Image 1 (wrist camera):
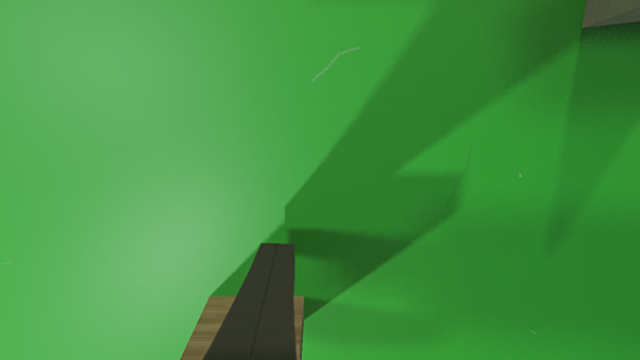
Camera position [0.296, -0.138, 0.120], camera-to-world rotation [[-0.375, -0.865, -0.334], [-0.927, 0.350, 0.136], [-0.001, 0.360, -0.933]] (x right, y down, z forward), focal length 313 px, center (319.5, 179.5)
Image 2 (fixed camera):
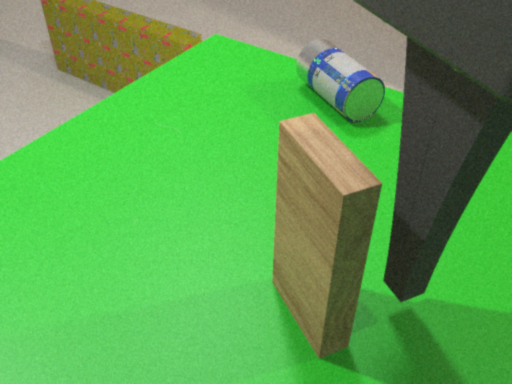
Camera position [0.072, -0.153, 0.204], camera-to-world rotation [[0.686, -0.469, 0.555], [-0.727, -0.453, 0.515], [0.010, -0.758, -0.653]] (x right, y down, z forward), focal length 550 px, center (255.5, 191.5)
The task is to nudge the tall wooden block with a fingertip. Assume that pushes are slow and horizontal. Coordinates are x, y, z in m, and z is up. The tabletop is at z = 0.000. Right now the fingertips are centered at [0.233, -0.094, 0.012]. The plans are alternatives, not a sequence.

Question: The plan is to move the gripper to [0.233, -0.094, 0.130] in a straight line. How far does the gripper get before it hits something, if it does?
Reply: All the way

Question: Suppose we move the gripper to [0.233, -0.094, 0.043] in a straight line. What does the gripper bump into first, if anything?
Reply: Nothing

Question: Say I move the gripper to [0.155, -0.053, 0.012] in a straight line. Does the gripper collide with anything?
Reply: Yes.
